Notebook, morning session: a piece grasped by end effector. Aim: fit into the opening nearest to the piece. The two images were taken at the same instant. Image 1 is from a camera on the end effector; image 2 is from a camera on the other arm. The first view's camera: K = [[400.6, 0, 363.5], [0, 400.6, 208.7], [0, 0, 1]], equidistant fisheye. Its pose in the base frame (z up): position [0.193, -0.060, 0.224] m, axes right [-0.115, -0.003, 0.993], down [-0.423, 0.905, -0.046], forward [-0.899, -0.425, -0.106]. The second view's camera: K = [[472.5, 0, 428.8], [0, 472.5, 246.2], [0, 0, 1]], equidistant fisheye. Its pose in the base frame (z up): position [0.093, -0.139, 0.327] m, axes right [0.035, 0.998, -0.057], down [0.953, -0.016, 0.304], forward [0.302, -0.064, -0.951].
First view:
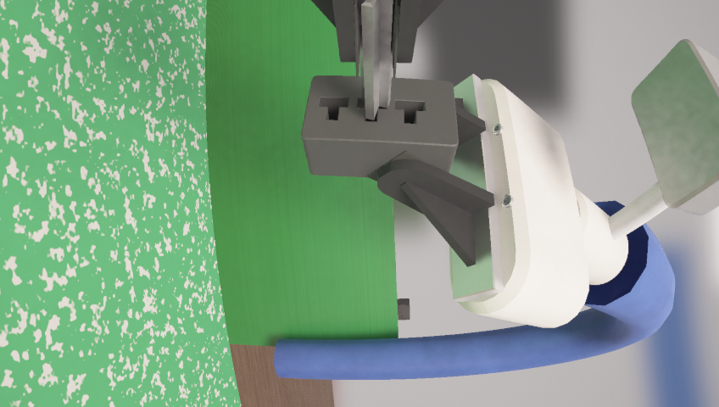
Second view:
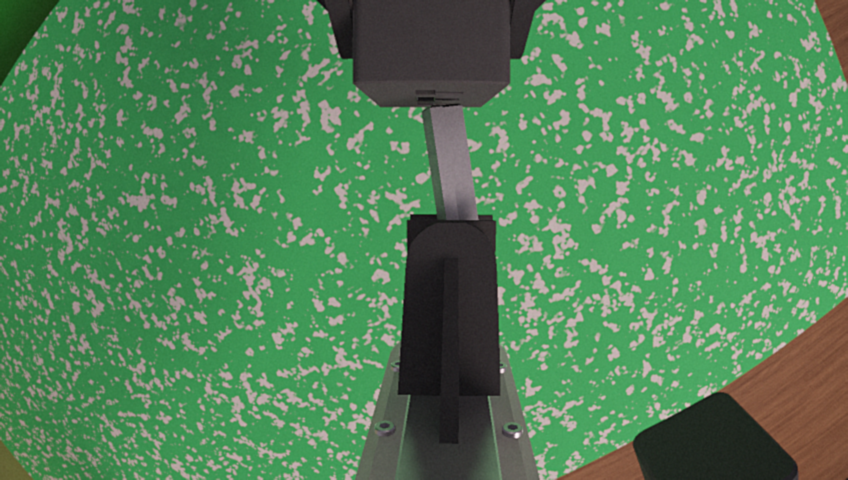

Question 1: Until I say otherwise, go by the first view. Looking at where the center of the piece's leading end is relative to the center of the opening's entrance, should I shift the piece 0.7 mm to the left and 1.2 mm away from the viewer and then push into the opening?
Not yet. Tilt the piece's rear end 8° away from the viewer, pivoting on its tip. Roll it 14° anticlockwise, as seen from its rear end. Then make that move, and guide it straight in.
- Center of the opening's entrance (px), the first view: [371, 109]
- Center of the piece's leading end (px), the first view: [373, 109]
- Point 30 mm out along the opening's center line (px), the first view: [371, 38]
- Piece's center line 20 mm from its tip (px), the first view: [373, 71]
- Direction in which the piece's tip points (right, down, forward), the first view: [0.02, 0.31, 0.95]
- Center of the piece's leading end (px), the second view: [442, 105]
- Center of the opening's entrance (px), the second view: [437, 99]
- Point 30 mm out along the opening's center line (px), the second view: [437, 224]
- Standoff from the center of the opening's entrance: 1.5 mm
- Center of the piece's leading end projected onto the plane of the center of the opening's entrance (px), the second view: [442, 98]
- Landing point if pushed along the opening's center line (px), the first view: [373, 112]
